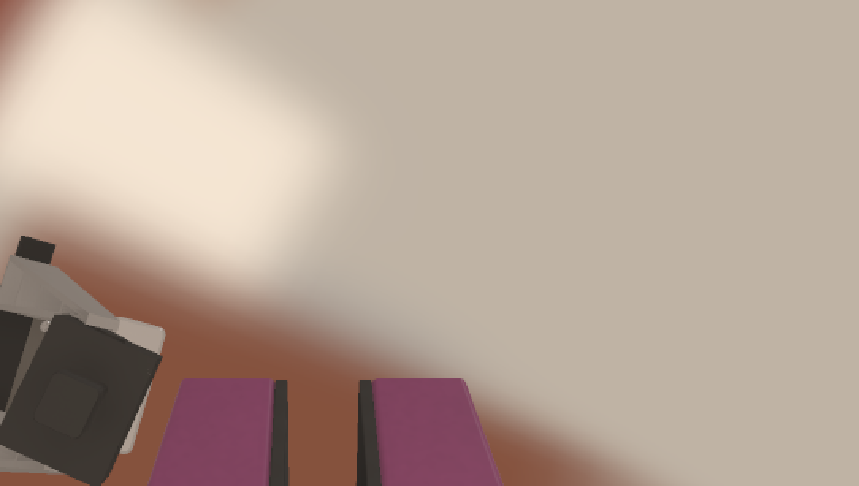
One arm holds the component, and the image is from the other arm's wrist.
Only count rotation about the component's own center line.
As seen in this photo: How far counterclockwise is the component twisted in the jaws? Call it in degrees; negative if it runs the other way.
-11
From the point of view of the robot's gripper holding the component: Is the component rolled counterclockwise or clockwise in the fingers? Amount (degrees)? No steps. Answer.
Counterclockwise, 11 degrees
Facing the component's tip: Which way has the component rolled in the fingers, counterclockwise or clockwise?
Clockwise
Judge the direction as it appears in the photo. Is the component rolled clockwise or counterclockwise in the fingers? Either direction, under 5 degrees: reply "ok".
Clockwise
